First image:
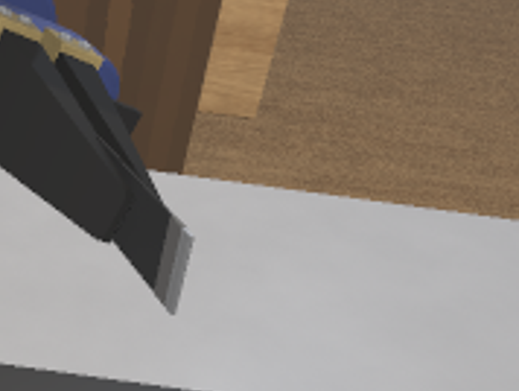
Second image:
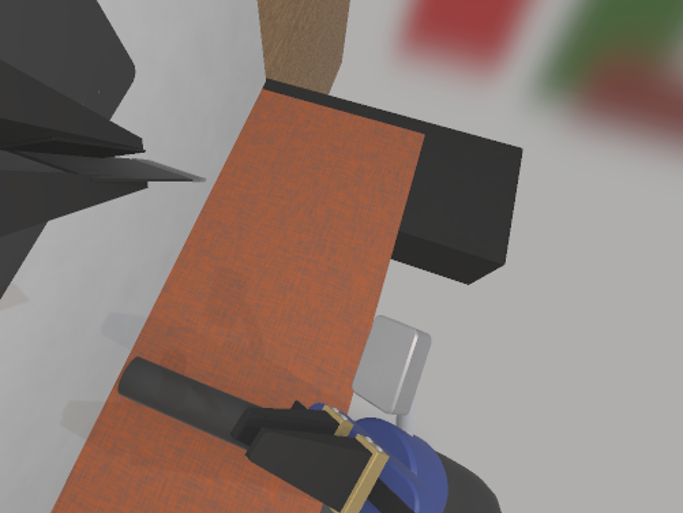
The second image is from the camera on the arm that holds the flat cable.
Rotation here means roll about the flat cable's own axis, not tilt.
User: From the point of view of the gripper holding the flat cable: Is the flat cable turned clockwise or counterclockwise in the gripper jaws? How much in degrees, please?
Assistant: clockwise, 23 deg

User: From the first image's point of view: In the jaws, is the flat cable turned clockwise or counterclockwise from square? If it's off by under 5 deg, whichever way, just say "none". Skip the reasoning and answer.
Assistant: counterclockwise

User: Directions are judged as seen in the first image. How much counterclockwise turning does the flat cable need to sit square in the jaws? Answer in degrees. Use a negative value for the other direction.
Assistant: -23
